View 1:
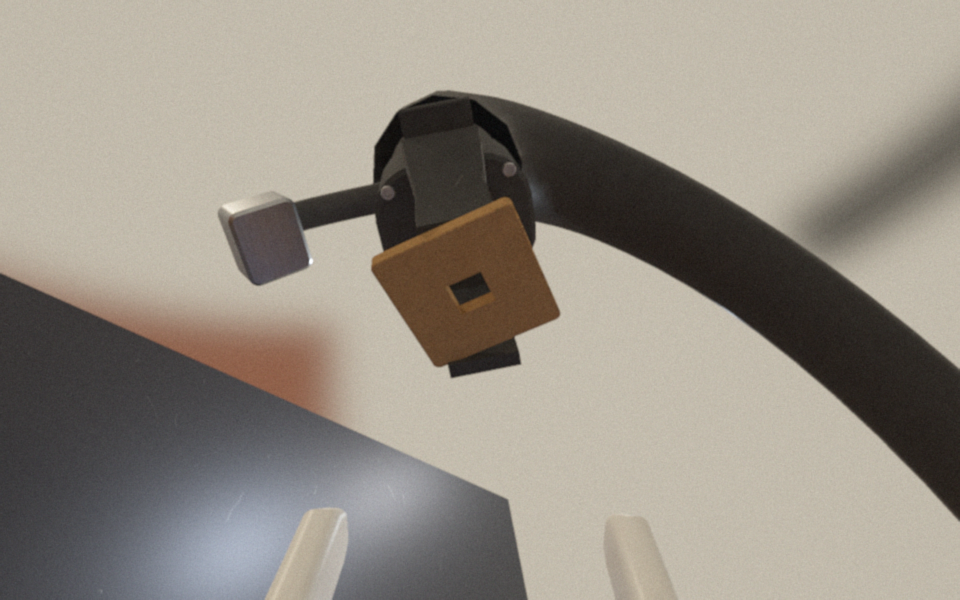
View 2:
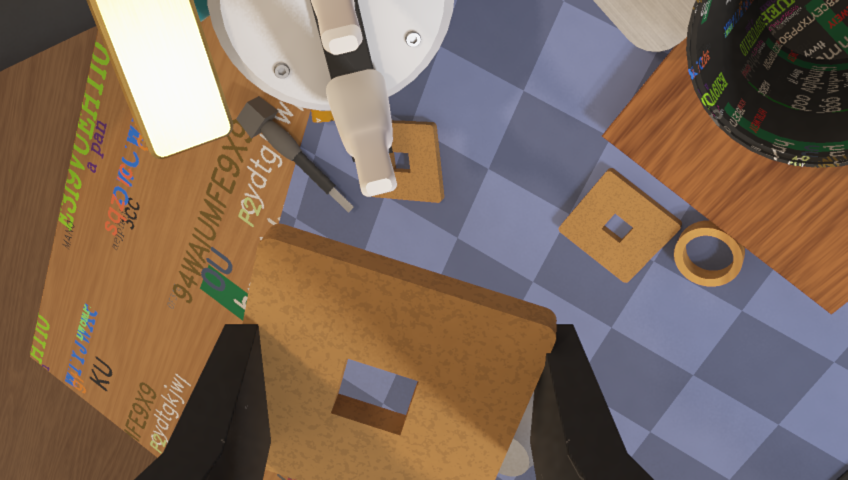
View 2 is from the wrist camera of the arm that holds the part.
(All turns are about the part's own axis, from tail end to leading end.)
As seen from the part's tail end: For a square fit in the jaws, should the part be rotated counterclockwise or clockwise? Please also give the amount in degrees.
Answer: 15° counterclockwise

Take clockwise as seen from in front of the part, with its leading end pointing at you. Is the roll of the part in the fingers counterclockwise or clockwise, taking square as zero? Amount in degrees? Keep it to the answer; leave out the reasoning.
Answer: 15° counterclockwise

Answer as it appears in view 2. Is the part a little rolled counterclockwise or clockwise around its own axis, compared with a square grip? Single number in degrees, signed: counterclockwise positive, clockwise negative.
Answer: -15

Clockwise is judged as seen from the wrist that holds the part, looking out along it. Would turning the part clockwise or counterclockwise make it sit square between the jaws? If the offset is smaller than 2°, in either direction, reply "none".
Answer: counterclockwise
